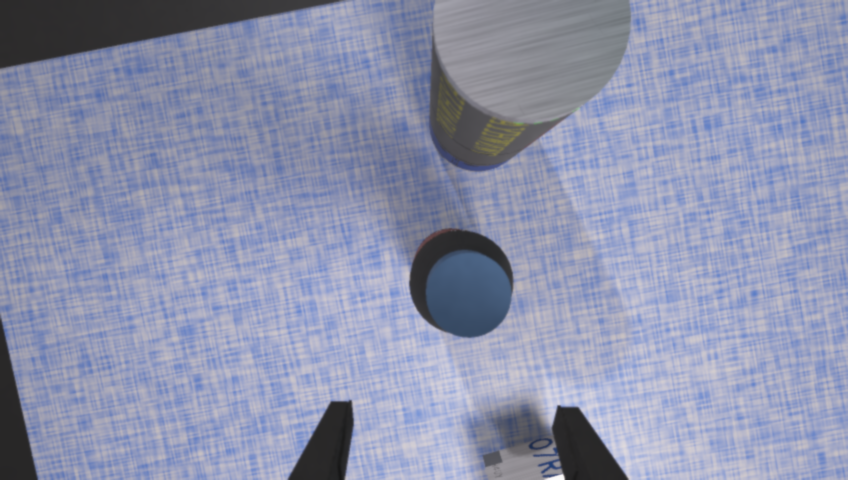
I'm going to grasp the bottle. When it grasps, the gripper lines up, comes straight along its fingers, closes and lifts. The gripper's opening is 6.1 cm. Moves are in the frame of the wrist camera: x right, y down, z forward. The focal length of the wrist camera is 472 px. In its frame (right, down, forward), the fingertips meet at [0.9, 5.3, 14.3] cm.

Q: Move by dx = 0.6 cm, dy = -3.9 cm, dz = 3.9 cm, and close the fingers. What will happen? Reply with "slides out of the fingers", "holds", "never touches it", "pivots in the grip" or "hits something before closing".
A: holds

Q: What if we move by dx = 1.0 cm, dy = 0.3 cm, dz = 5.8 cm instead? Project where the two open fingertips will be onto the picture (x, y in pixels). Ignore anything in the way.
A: [396, 369] and [539, 373]

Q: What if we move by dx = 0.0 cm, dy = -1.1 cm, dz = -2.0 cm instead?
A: [341, 397] and [576, 403]

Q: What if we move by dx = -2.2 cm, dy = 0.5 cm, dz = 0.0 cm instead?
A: [282, 428] and [482, 433]

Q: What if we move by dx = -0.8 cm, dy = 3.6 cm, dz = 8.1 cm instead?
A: [362, 425] and [490, 429]

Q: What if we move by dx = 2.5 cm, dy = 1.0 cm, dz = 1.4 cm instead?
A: [434, 426] and [617, 430]

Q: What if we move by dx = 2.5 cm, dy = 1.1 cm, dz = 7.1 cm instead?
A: [431, 377] and [565, 381]
